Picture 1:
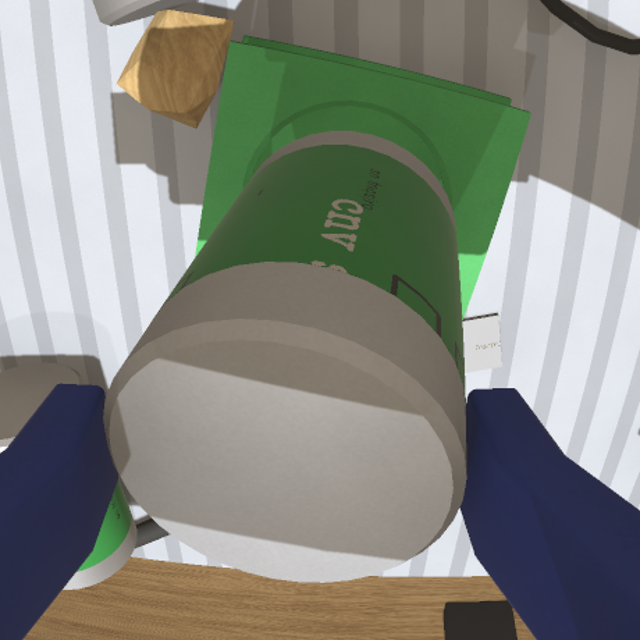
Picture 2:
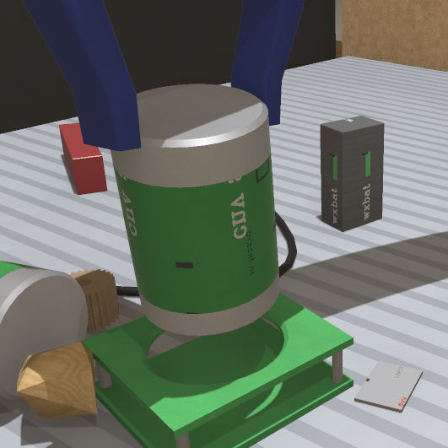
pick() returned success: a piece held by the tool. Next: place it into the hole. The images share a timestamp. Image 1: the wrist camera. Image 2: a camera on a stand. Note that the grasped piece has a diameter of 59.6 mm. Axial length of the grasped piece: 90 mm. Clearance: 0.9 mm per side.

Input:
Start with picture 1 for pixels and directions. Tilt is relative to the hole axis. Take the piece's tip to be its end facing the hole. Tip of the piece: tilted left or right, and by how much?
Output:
Right by 6.2°
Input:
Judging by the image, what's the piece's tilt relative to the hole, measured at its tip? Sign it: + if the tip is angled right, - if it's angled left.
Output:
6.2°
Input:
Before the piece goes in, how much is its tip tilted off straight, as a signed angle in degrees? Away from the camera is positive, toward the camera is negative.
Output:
-4.4°
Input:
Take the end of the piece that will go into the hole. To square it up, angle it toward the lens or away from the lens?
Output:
Away from the lens
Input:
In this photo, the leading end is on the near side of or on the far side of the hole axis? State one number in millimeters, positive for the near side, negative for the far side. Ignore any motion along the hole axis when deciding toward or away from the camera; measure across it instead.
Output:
0.1
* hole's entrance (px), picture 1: (346, 205)
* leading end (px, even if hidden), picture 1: (346, 234)
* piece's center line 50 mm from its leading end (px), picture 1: (316, 339)
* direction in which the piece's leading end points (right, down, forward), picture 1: [0.23, -0.50, 0.84]
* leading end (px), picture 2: (212, 294)
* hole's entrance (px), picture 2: (216, 340)
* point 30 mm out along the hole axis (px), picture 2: (211, 284)
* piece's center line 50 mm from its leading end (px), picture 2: (200, 199)
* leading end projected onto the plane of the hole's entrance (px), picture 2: (216, 340)
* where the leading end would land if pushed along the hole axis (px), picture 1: (347, 205)
